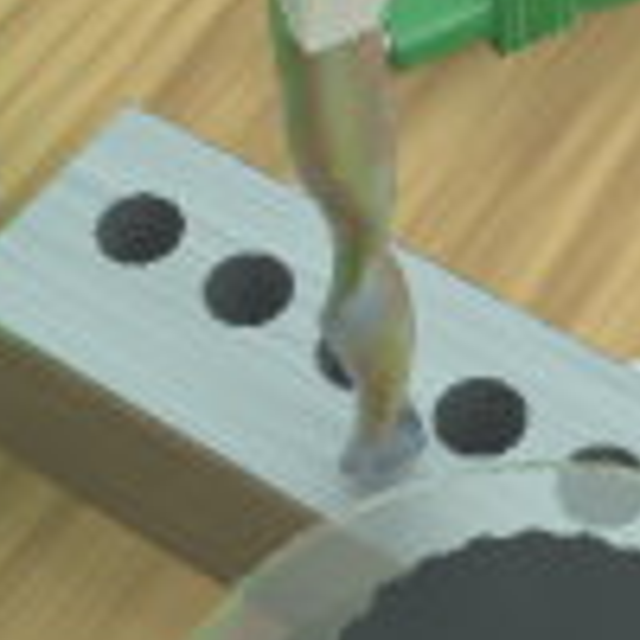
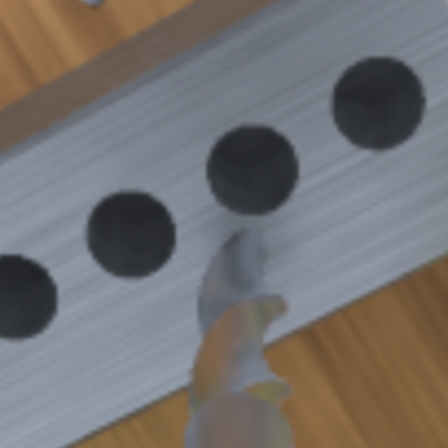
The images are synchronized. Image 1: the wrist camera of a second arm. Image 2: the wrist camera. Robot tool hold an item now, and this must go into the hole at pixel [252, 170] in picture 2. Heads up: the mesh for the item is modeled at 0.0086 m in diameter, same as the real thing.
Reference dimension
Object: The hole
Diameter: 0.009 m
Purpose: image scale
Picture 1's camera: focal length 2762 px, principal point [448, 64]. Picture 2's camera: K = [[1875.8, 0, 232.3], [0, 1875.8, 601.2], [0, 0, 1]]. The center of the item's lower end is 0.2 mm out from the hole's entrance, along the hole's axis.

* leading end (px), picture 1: [382, 453]
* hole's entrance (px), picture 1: [480, 417]
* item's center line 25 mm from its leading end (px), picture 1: [360, 287]
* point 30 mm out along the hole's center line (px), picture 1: [464, 218]
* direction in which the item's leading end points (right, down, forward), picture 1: [0.06, 0.67, 0.74]
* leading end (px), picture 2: [244, 267]
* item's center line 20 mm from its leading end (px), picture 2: [242, 336]
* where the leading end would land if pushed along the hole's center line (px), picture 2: [244, 267]
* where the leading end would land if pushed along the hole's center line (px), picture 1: [383, 454]
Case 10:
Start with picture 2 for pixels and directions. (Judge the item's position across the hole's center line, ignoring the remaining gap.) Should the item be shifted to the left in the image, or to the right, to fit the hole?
It should be shifted to the right.
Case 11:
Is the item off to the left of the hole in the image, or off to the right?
It's off to the left.
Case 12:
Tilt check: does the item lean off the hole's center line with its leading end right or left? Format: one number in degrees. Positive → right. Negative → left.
1
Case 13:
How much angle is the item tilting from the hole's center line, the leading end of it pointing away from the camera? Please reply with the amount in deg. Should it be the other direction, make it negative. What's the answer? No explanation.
0
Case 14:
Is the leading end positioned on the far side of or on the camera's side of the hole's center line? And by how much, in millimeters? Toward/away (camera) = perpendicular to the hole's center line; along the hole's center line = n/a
10 mm to the far side
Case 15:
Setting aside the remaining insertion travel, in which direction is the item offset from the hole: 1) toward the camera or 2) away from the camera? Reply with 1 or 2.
2
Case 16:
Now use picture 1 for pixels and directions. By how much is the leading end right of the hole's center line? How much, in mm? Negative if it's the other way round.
-9
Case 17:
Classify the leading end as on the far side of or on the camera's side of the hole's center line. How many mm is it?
3 mm to the camera's side
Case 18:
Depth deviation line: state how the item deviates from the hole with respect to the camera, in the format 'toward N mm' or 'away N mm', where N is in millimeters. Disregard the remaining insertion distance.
toward 3 mm
